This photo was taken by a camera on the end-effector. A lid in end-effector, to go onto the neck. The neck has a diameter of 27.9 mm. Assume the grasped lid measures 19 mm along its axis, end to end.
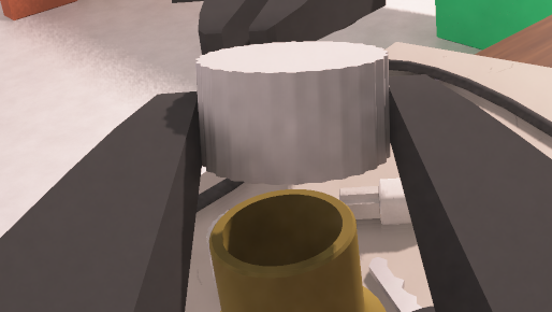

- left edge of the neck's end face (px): (211, 238)
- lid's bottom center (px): (296, 155)

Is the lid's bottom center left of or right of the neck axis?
right

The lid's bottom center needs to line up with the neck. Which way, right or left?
left

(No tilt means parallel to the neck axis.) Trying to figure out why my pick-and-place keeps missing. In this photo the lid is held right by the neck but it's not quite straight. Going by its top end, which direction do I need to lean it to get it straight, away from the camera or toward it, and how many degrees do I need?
Toward the camera, 13°

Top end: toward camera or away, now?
away
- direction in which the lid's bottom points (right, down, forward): [0.03, 0.99, 0.16]
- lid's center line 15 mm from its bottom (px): (293, 74)
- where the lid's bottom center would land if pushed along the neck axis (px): (304, 219)
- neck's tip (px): (282, 227)
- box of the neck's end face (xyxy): [211, 189, 352, 273]

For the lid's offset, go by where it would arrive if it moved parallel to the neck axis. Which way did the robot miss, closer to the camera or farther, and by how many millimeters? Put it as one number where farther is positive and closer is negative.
+1.5 mm

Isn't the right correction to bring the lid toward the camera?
Yes
